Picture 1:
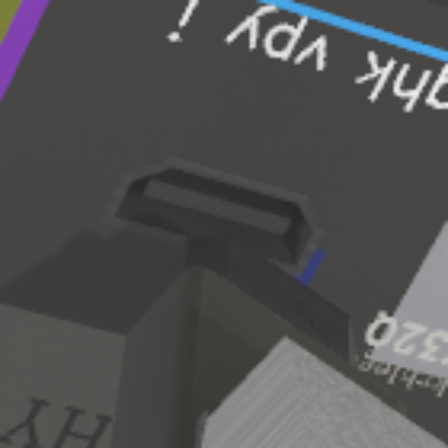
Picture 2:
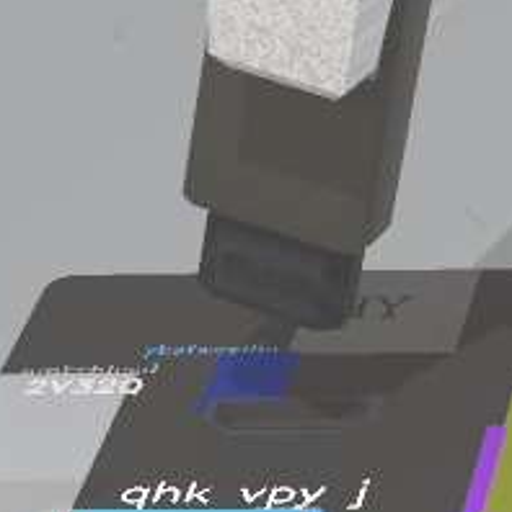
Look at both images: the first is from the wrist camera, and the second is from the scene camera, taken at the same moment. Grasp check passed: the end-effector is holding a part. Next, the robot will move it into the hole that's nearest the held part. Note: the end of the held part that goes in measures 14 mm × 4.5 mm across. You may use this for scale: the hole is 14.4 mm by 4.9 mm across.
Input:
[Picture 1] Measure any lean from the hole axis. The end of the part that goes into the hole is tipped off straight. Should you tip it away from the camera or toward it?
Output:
toward

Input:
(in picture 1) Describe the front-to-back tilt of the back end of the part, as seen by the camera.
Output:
Leaning toward the camera

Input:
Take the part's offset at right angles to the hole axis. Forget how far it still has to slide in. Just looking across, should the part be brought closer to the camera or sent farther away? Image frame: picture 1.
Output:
farther away

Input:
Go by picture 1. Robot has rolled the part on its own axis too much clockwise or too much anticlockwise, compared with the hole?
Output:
clockwise

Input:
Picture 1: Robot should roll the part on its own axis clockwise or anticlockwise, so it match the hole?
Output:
anticlockwise

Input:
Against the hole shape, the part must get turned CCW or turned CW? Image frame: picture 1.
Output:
CCW

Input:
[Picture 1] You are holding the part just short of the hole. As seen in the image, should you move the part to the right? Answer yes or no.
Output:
No

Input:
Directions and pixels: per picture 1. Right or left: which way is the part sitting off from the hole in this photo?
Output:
right

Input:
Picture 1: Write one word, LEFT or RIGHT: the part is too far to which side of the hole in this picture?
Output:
RIGHT

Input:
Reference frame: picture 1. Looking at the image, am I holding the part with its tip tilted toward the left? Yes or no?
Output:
No

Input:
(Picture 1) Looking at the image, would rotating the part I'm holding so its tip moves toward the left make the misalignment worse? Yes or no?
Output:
No

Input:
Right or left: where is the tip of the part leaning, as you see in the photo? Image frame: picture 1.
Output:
right
